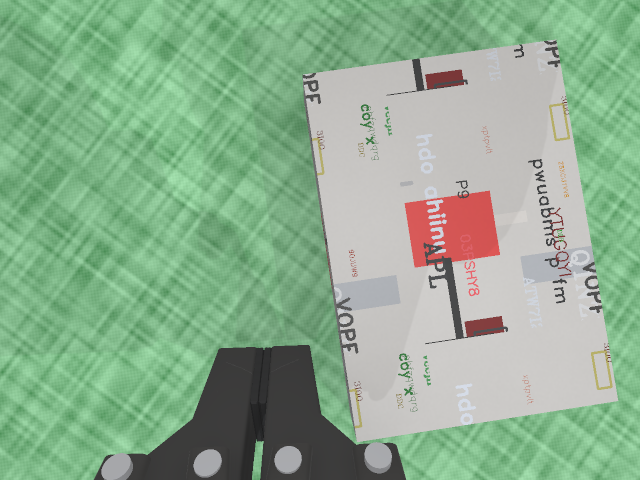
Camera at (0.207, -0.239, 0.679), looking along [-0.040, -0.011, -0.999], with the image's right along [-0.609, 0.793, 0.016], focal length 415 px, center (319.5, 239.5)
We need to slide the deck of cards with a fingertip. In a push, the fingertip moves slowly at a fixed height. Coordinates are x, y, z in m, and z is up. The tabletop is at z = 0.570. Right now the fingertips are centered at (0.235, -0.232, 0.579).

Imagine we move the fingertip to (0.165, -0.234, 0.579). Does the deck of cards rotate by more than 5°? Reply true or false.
true

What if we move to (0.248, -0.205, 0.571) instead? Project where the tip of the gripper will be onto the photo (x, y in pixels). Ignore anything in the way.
(322, 465)
